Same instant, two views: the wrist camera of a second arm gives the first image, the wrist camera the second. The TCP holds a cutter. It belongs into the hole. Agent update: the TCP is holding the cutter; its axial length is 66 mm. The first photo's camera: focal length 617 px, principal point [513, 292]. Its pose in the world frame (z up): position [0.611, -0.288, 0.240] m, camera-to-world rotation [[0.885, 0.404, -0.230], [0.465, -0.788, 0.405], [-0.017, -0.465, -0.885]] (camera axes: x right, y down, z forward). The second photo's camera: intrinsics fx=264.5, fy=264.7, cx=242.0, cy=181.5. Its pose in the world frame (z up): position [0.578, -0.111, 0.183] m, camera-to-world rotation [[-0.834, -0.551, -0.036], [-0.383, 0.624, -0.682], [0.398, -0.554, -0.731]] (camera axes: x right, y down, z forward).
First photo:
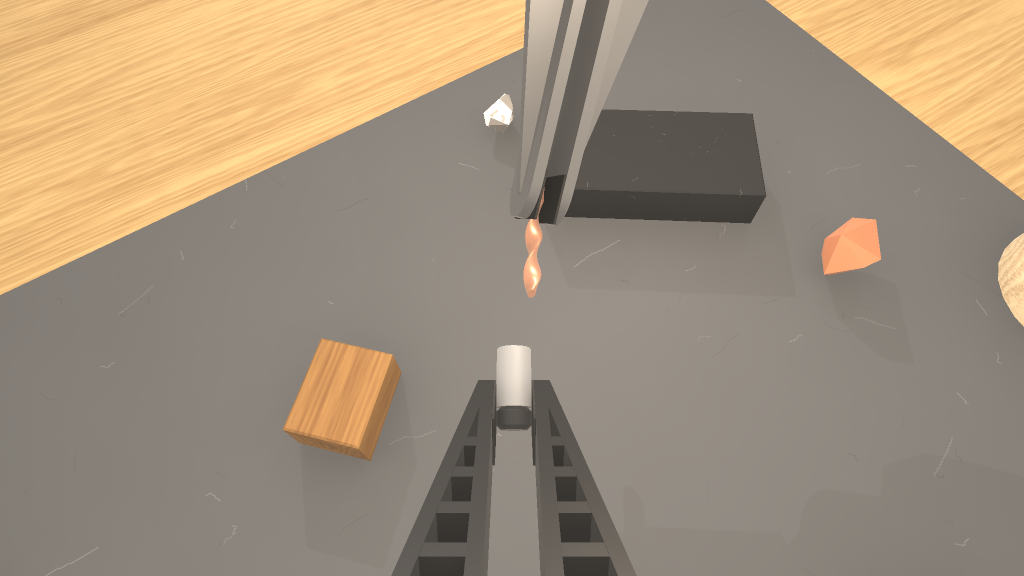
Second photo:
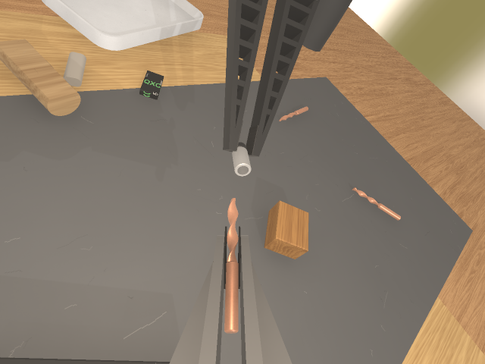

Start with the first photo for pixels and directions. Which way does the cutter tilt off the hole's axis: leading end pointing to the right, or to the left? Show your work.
Leading end at [531, 293]
20 mm back along its center line: [533, 240]
If it were straight, that would be at [531, 235]
The difference has a component of 2.8 px to the right
At about 3.0 px/mm, that's 2.8 / 3.0 = 0.9 mm
Its back end leans asin(0.9 / 20) = 3° that way, so its leading end points to the left
Final answer: Left

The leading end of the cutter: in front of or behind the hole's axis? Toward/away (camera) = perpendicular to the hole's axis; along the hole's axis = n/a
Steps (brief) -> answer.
The first photo: leading end at [531, 293], hole at [513, 348]
The second photo: leading end at [233, 200], hole at [243, 170]
Let g be the gap along the axis, d the offset away from the first photo's camera, and s the offset to the right in the first photo
s ≈ 5.5 mm
In the first photo it looks 17.5 mm out along the axis: 0.98 g - 0.19 d = 17.5
In the second photo it looks 15.8 mm out along the axis: 0.66 g + 0.64 d - 0.38 s = 15.8
Solving: g = 19.4 mm, d = 7.9 mm
Final answer: Behind

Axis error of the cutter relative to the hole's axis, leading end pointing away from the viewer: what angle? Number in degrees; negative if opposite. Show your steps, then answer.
Leading end at [531, 293]
20 mm back along its center line: [533, 240]
If it were straight, that would be at [531, 235]
The difference has a component of 3.9 px away from the viewer
At about 1.1 px/mm, that's 3.9 / 1.1 = 3.5 mm
Its back end leans asin(3.5 / 20) = 10° that way, so its leading end points toward the viewer
Final answer: -10
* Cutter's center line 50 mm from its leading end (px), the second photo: [231, 292]
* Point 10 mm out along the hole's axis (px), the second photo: [245, 181]
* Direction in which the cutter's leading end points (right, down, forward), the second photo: [-0.01, -0.79, 0.62]
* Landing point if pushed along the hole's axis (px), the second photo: [230, 177]
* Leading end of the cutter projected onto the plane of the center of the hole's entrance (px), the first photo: [532, 353]

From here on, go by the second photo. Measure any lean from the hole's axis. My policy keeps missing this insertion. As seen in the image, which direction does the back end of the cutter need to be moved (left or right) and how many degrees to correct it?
Right, 7 degrees
